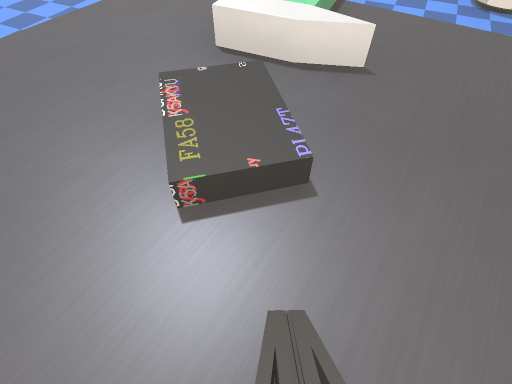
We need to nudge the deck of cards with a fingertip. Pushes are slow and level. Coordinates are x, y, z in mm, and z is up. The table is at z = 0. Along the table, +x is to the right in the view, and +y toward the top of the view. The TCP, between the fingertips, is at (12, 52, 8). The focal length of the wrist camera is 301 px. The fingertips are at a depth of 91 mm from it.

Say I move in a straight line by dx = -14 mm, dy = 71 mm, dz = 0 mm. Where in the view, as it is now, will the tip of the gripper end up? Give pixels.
(244, 157)

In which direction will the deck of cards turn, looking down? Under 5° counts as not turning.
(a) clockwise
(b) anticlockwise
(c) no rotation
c

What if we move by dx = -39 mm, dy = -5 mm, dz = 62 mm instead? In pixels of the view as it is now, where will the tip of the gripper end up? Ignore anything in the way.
(32, 225)

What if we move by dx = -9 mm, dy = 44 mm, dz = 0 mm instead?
(256, 206)

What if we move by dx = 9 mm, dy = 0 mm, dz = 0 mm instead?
(315, 323)
